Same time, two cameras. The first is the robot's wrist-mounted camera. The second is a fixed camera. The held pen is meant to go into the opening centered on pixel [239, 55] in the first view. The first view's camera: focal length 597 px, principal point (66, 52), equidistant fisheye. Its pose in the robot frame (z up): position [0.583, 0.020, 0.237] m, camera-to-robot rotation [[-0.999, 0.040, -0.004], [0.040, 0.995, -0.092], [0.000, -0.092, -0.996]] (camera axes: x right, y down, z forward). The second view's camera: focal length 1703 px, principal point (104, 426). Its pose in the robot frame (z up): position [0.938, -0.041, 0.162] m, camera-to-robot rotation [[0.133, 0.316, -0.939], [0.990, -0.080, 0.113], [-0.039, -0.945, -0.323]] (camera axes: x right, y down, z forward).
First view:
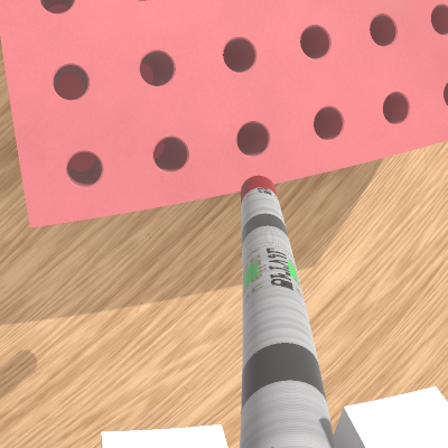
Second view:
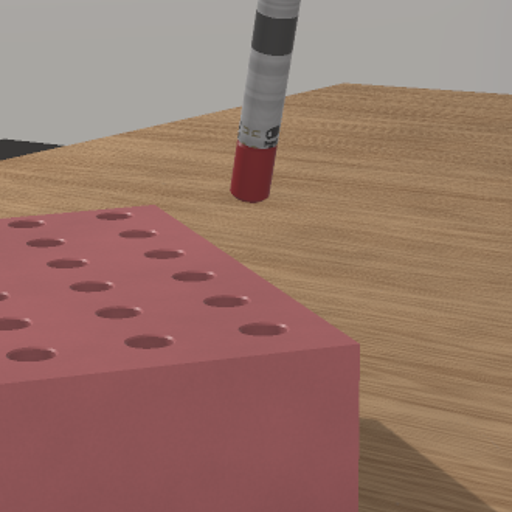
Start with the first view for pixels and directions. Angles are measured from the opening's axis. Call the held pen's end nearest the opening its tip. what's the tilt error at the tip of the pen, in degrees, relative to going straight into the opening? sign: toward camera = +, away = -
-15°
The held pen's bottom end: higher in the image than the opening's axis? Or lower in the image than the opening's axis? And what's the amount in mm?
Lower, 39 mm
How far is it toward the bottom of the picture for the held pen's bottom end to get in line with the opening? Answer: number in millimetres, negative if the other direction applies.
-39
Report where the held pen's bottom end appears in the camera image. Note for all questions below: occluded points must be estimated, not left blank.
(257, 191)
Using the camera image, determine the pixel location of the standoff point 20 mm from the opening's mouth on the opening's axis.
(259, 48)
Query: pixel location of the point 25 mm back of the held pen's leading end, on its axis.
(261, 217)
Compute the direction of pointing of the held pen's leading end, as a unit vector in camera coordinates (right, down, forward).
[0.27, -0.02, 0.96]
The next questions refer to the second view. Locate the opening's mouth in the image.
(92, 286)
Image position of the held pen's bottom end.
(249, 195)
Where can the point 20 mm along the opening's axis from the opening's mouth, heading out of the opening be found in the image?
(88, 206)
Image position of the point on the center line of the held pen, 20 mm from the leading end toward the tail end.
(260, 120)
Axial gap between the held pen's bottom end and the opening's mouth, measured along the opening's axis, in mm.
21 mm
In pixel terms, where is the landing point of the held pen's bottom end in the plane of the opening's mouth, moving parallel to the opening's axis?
(250, 277)
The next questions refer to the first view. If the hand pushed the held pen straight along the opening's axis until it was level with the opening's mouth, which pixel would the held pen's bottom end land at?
(237, 183)
